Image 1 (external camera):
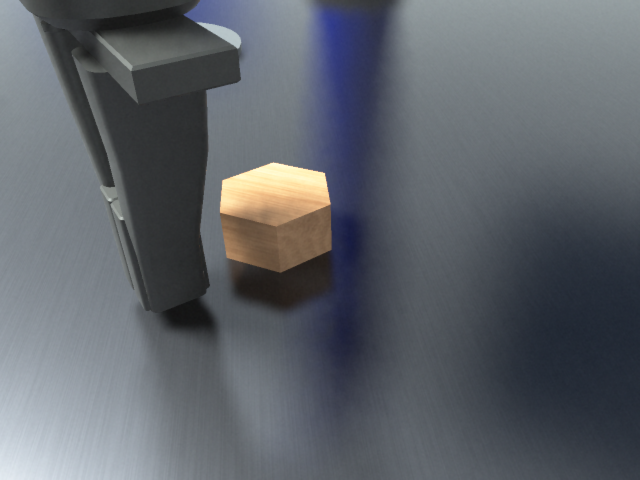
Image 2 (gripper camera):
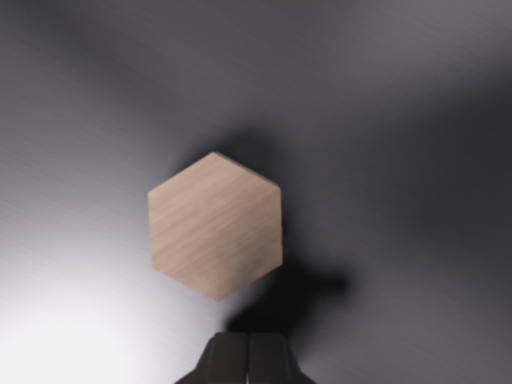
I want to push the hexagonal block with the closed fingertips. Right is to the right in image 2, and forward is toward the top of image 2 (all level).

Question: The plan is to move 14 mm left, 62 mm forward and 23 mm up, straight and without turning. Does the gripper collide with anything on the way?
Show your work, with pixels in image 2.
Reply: Path of the gripper's tip: [248, 364] to [184, 139]
Height above the table: 6 mm to 29 mm
After 13 mm, a finger hits the hexagonal block at [220, 294].
Answer: Yes.

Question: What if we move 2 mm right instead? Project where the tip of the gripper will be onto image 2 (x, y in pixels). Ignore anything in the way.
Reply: [255, 364]

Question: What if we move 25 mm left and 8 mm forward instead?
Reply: [159, 336]
